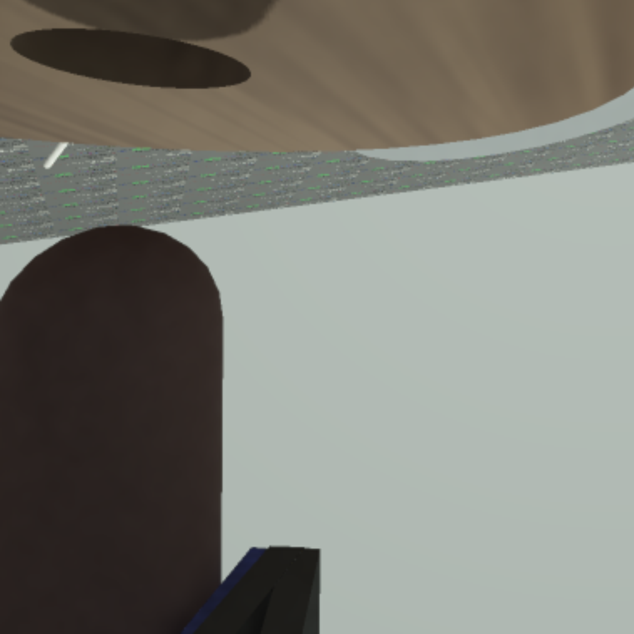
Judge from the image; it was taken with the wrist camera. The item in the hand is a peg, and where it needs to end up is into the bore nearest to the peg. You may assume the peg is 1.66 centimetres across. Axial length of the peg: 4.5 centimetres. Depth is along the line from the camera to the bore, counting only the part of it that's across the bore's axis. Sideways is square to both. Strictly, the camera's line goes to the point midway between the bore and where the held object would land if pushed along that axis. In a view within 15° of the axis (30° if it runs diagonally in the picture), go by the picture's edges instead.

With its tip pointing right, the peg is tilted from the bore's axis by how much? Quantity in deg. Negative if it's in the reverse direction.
-8

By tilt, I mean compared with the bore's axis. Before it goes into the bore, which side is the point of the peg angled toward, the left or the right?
It's angled toward the left.

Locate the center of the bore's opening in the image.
(136, 61)

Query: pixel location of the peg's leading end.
(114, 227)

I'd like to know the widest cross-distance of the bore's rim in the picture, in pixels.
243

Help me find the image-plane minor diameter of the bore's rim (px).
51

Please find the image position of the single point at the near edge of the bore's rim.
(140, 34)

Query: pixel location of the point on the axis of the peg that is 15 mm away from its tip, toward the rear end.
(107, 423)

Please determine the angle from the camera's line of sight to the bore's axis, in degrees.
77

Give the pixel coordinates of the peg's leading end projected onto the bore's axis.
(105, 225)

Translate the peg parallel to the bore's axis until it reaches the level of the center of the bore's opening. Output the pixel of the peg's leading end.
(144, 66)
